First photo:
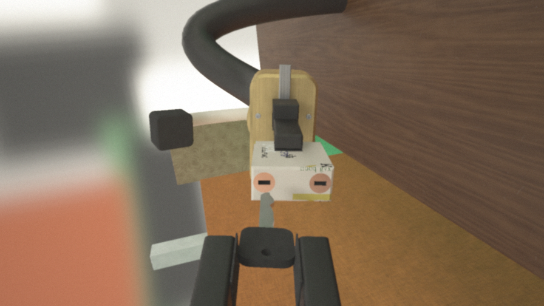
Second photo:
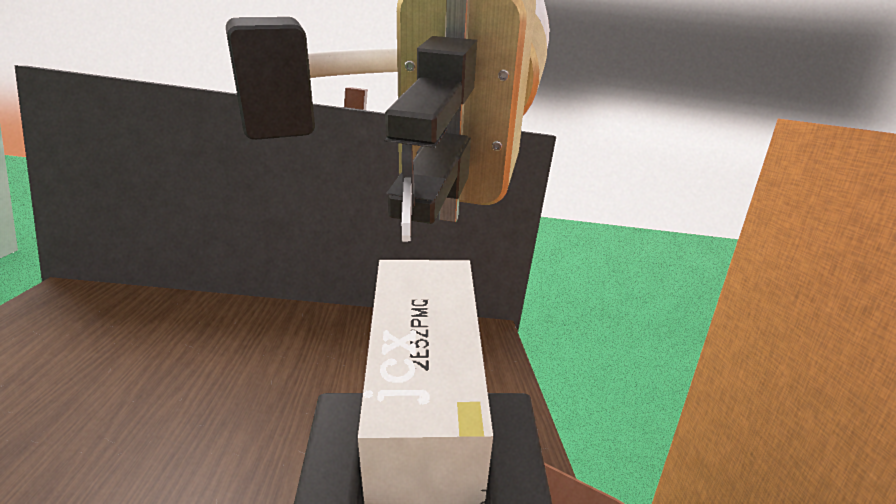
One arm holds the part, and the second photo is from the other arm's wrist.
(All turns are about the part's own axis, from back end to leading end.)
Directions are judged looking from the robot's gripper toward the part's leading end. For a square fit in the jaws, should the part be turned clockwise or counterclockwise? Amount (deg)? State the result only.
2.5° counterclockwise
